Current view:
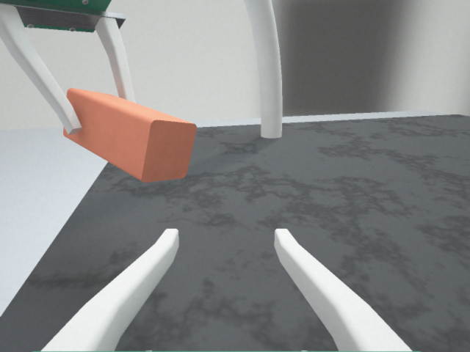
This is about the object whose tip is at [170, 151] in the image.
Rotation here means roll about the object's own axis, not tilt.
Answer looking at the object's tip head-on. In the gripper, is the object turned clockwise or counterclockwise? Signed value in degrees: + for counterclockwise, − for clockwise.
-13.2
